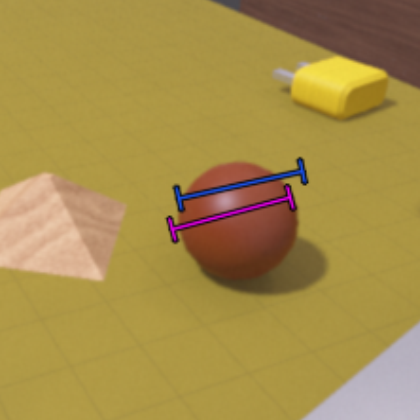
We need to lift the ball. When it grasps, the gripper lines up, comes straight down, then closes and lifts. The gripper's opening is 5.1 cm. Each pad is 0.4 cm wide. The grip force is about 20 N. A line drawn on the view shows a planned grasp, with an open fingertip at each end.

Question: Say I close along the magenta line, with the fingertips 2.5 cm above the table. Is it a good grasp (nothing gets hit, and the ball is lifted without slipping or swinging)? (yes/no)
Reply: yes
